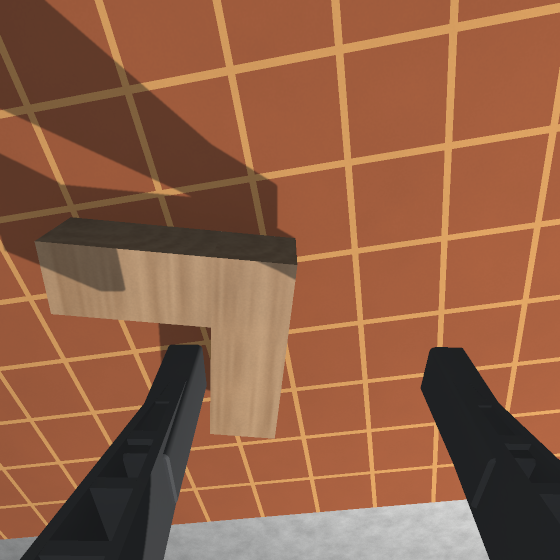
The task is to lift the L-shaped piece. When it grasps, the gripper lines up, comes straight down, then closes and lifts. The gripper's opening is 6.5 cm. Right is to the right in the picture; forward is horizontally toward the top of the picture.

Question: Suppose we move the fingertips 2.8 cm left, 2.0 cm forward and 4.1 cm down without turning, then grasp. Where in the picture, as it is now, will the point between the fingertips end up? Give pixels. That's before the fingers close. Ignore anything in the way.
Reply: [233, 249]

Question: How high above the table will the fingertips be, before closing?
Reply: 1.2 cm

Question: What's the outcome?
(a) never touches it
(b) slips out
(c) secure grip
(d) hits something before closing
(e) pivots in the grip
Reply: d
